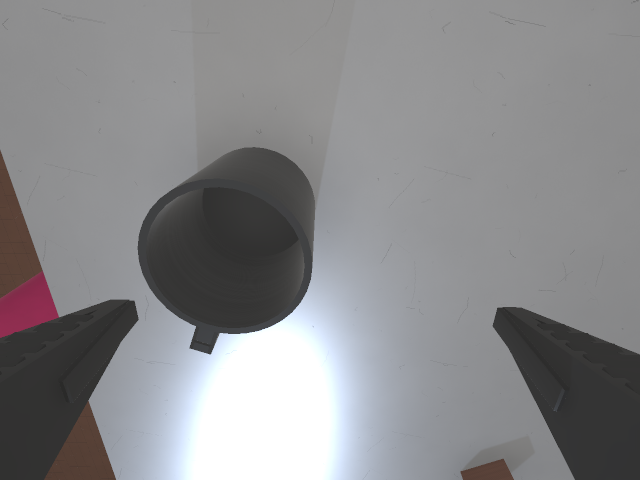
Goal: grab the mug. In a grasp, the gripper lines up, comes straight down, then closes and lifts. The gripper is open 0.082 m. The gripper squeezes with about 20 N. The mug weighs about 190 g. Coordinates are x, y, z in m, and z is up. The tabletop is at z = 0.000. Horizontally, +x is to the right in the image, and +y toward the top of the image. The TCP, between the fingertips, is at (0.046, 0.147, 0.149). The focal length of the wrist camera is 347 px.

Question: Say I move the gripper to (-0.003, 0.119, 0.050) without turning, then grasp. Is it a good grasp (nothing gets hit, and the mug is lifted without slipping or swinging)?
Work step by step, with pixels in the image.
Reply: Open fingertips: (147, 244) and (303, 247)
Their height above the table: 0.050 m
Way in: a finger hits the mug at (303, 277).
Answer: No.

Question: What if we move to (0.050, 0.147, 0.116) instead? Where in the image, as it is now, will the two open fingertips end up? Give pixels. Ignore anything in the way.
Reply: (199, 248) and (457, 253)

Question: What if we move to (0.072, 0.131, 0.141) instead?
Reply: (259, 341) and (563, 347)
